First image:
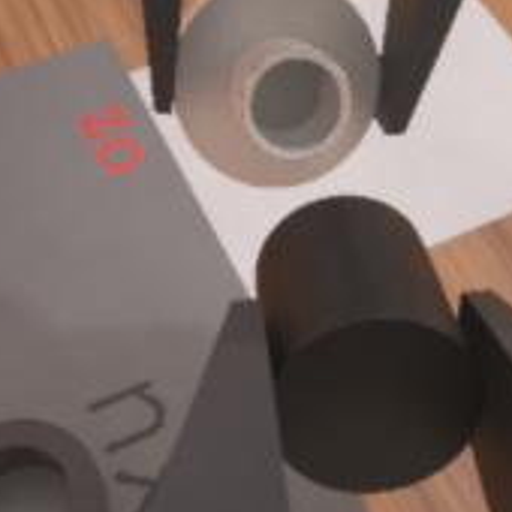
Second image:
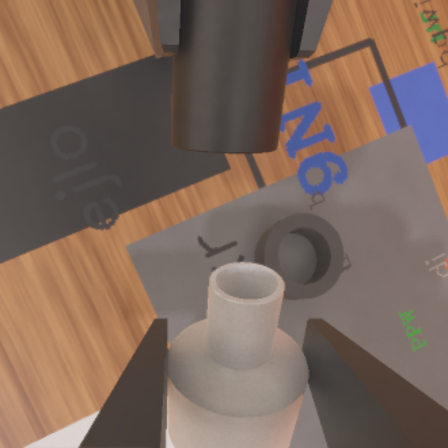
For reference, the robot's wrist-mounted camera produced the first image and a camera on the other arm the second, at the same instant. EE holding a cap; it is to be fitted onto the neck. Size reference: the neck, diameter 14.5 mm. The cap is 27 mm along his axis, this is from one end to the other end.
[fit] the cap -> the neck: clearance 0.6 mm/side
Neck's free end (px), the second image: (246, 281)
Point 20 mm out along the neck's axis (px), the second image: (259, 178)
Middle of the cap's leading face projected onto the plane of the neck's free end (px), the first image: (314, 227)
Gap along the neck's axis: 20.0 mm
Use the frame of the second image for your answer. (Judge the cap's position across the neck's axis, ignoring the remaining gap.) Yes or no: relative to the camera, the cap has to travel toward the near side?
Yes
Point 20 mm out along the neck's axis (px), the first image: (320, 132)
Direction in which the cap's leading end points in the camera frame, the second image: [-0.03, 0.87, 0.49]
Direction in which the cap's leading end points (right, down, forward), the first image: [-0.03, -0.53, 0.85]
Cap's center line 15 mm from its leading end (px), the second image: (230, 54)
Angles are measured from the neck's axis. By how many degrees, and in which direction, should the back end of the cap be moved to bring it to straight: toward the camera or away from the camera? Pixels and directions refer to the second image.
11°, toward the camera
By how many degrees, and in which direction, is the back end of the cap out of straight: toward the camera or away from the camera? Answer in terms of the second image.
11°, away from the camera
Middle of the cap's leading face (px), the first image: (340, 273)
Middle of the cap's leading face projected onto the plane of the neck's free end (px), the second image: (217, 240)
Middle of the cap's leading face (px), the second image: (223, 147)
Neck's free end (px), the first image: (296, 105)
